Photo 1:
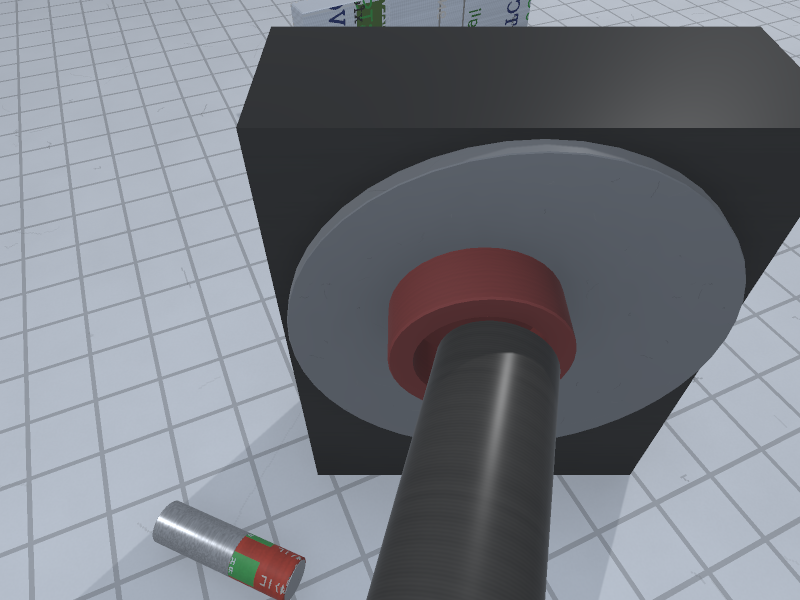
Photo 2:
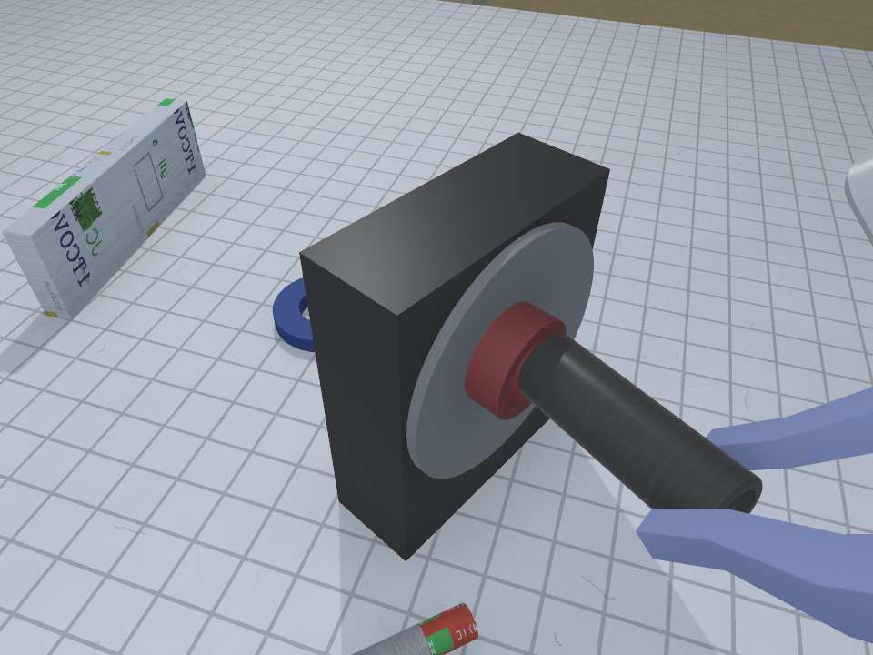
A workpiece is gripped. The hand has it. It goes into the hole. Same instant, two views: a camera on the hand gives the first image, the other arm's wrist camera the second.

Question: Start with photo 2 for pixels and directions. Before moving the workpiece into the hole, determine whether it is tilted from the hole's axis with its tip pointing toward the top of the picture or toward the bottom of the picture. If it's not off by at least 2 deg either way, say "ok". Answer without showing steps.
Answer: Up
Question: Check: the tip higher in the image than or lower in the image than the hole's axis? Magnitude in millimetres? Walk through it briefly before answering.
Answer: Tip at (546, 366), hole at (533, 371)
Gap along the axis ≈ 3.7 mm
Pushed straight in, it lands at (538, 361)
Its miss has a component of 11.5 px toward the top of the picture
Scale that way ≈ 2.75 px/mm
Offset = 11.5 / 2.75 = 4.2 mm
So: Higher, 4.2 mm
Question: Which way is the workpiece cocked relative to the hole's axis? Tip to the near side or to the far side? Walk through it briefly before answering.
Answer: If it were straight, the workpiece would be seen about 71° from end-on
It's seen about 57° from end-on
Its rear end leans 71 - 57 = 14° to the near side, so its tip points to the far side
So: Far side
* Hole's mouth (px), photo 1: (481, 361)
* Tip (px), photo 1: (496, 366)
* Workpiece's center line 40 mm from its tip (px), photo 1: (466, 540)
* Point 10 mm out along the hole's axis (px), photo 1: (485, 399)
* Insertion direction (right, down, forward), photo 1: [0.00, -0.74, 0.67]
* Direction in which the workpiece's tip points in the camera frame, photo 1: [0.25, -0.65, 0.72]
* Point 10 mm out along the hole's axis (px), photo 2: (555, 385)
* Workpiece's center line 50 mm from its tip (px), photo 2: (654, 453)
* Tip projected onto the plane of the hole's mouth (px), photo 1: (494, 352)
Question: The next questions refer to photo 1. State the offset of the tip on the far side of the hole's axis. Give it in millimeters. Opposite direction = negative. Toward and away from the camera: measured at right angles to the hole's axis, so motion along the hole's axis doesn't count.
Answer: -2.7
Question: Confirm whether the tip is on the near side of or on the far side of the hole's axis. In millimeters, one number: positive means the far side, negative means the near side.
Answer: -2.7
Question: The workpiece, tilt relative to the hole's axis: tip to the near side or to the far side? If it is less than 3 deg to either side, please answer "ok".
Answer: Far side
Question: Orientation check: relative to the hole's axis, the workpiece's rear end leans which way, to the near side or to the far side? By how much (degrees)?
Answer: Near side, 8 deg
